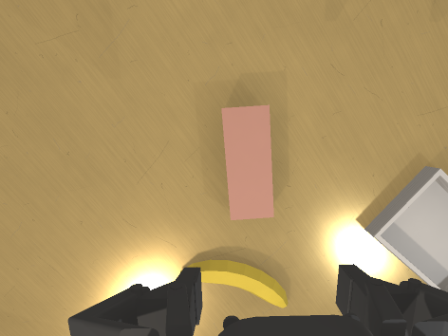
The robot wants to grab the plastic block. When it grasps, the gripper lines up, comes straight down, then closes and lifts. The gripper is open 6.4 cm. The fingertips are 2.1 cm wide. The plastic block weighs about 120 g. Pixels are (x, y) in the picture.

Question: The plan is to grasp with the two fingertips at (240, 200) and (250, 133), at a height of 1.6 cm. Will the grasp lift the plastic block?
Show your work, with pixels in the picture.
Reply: Way in: a finger hits the plastic block at (240, 130).
Answer: No
